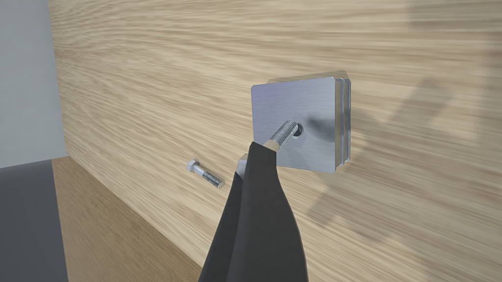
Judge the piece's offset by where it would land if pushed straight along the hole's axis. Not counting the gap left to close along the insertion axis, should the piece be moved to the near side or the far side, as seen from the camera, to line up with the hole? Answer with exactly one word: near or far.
far

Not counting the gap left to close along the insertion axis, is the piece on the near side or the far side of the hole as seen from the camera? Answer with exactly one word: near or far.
near

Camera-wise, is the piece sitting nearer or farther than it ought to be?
nearer

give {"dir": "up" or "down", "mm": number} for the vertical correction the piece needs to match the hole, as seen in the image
{"dir": "down", "mm": 4.6}

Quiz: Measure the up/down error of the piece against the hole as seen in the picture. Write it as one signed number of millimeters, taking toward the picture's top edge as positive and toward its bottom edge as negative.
+4.6 mm

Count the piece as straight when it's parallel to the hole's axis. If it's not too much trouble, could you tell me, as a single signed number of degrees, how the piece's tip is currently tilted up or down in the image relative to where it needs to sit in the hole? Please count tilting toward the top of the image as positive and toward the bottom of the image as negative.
+19.4°

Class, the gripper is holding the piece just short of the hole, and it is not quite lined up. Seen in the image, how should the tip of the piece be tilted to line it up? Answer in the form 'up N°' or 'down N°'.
down 19.4°

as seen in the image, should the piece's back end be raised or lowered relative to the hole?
it should be raised.
